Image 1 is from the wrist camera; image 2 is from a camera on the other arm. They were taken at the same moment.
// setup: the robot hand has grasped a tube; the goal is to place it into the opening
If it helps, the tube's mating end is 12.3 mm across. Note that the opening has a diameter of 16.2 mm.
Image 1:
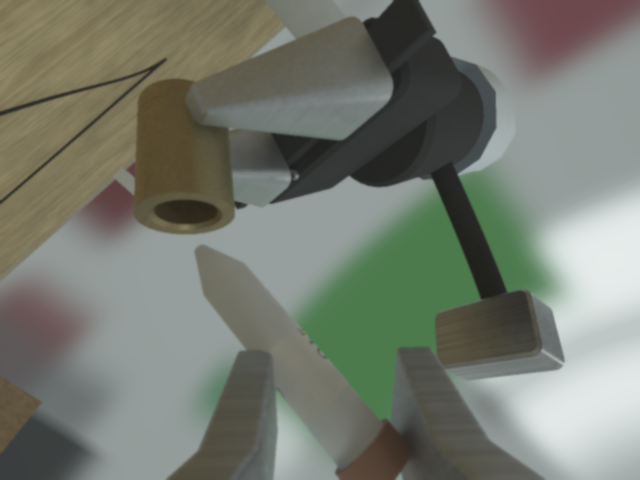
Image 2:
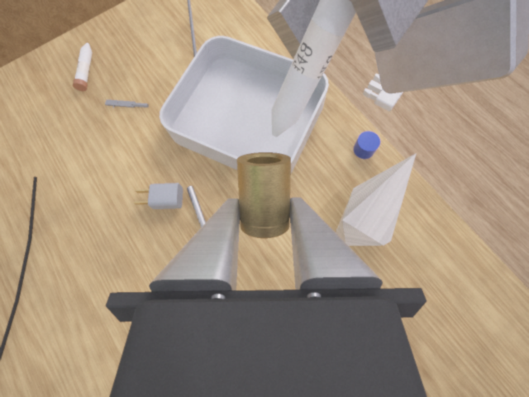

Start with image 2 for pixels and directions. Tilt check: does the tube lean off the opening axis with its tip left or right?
left
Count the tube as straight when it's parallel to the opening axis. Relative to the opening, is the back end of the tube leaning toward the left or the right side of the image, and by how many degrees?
Toward the right side, 22 degrees
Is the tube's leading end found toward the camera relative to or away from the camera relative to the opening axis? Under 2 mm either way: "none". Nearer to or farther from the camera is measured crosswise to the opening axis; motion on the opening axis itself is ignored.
none
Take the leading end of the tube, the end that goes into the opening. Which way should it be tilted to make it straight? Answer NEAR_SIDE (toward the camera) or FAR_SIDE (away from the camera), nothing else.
NEAR_SIDE
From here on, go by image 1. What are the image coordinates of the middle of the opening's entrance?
[186, 215]
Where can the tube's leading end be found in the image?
[199, 248]
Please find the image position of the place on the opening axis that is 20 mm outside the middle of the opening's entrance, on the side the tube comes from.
[188, 287]
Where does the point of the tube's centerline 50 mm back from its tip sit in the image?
[334, 413]
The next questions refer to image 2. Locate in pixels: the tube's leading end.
[274, 134]
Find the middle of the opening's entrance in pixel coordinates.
[263, 158]
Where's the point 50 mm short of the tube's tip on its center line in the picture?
[331, 19]
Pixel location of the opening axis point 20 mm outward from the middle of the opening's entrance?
[263, 114]
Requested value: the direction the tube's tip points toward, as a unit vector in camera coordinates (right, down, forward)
[-0.36, 0.62, 0.70]
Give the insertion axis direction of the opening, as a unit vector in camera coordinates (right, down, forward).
[0.01, 0.92, 0.38]
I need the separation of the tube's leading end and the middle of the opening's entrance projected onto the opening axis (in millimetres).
11.3 mm
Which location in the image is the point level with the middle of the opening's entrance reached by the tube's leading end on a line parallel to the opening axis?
[275, 158]
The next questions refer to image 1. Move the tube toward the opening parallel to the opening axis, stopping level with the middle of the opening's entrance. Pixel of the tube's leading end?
[198, 208]
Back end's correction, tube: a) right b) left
b
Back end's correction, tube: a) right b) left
b
